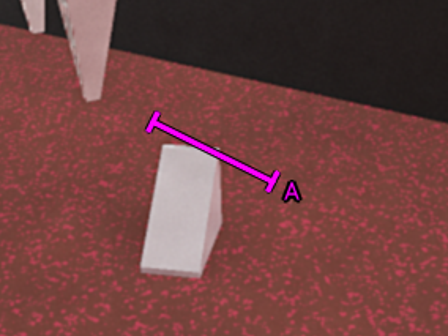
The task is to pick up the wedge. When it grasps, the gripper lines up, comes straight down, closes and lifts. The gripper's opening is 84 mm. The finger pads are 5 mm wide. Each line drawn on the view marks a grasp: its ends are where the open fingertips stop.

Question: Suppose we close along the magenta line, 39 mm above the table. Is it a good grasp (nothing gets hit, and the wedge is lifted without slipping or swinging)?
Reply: No.
